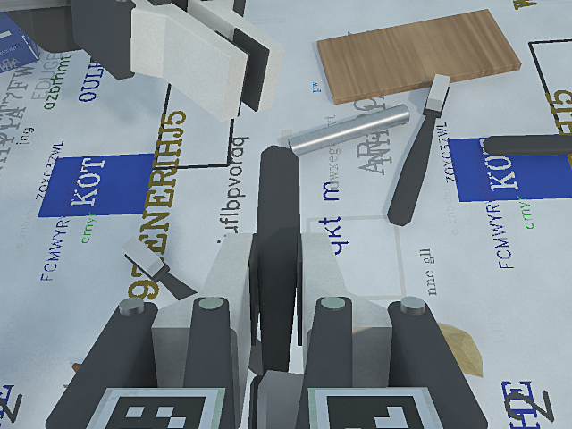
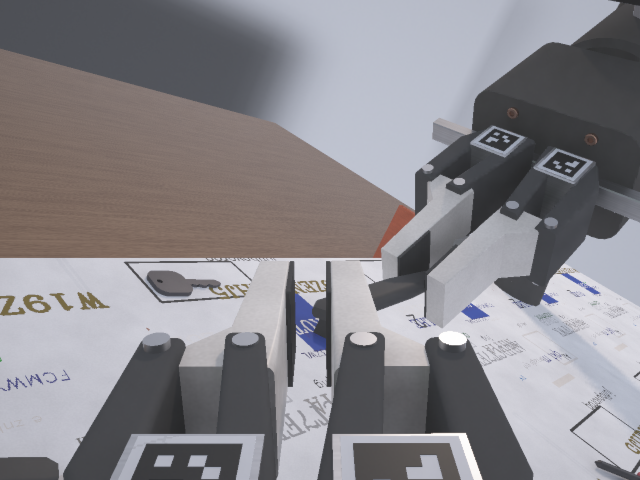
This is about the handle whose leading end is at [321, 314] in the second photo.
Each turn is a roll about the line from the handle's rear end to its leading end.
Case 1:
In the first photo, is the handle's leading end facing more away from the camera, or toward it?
away

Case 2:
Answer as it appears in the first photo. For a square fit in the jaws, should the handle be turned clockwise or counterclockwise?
counterclockwise

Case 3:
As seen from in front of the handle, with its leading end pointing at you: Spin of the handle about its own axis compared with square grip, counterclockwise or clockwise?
counterclockwise
